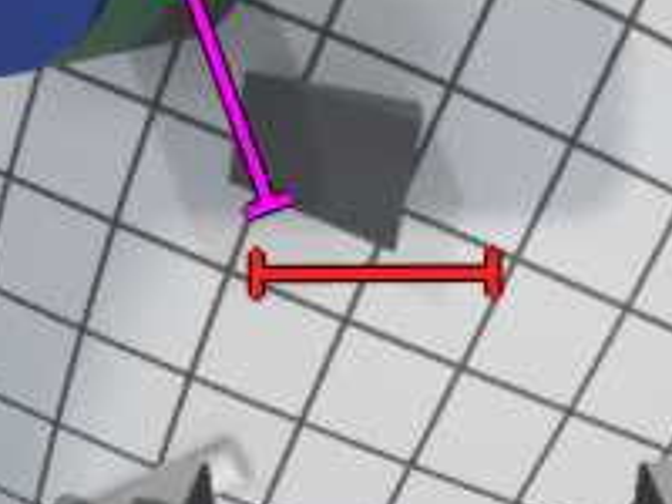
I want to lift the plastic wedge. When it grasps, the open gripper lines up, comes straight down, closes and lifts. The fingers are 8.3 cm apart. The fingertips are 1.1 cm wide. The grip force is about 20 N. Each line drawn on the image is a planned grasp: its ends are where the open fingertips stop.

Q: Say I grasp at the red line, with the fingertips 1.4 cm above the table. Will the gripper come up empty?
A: Yes
